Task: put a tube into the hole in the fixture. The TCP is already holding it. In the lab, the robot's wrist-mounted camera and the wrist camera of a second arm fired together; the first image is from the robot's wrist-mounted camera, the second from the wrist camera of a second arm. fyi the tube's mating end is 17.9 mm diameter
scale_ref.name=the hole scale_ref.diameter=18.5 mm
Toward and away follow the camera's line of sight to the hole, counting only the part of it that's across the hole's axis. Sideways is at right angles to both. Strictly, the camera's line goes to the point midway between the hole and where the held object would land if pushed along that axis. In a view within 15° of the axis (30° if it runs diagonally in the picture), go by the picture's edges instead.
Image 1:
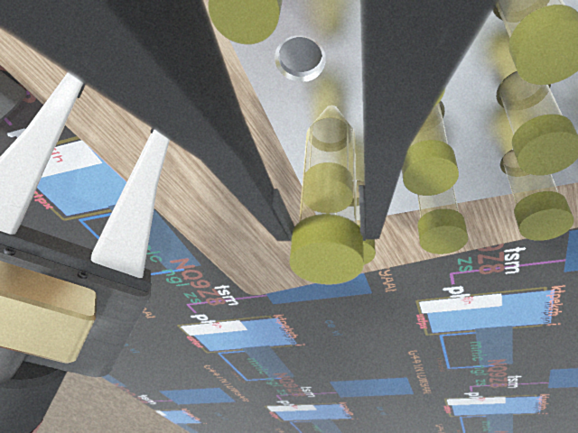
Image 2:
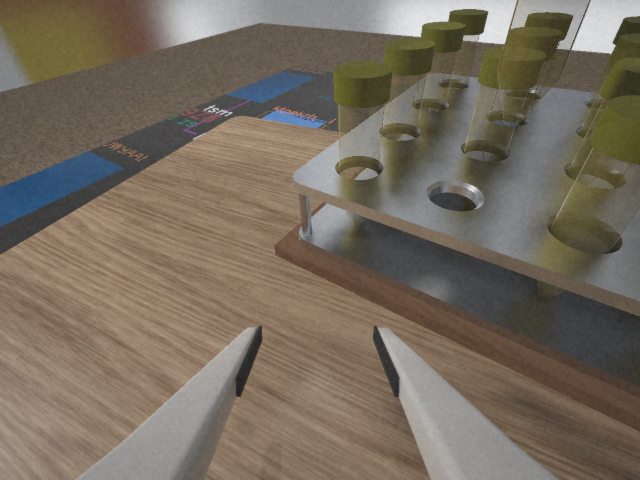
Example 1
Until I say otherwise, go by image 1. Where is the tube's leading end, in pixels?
(331,110)

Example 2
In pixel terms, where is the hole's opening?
(300,59)

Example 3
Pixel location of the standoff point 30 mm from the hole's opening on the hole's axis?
(294,103)

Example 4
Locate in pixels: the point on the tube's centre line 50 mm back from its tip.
(328,206)

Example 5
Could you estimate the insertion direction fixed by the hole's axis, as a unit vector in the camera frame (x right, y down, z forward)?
[0.08, -0.76, 0.64]

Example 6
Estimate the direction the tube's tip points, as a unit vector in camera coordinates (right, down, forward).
[0.08, -0.76, 0.64]

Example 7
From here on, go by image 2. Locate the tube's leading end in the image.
(510,123)

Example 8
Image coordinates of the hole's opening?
(454,194)

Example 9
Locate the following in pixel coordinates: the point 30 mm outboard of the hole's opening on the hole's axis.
(474,118)

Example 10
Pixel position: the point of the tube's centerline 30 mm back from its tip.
(545,20)

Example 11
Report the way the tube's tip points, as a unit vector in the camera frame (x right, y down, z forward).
[0.05, 0.75, 0.66]

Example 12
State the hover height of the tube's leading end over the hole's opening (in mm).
26.3 mm

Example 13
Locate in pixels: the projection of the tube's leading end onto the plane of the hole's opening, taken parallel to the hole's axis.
(488,188)

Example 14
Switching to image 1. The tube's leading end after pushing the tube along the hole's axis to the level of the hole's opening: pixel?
(332,71)

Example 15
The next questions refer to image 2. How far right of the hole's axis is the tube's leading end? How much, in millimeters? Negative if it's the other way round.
+11.2

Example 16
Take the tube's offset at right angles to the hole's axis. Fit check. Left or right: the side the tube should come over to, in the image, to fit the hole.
Left

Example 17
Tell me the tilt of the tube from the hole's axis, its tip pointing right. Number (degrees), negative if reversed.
0

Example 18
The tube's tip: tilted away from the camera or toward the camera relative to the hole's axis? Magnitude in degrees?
0 degrees

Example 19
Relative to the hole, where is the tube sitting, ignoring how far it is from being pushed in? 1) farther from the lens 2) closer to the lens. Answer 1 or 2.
1

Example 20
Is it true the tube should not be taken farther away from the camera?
Yes

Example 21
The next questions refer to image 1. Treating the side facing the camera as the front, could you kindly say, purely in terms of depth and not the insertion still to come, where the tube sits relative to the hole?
Behind it

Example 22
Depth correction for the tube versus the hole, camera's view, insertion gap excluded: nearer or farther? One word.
nearer

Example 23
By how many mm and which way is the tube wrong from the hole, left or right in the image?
14.1 mm right

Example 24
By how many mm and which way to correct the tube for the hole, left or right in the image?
14.1 mm left
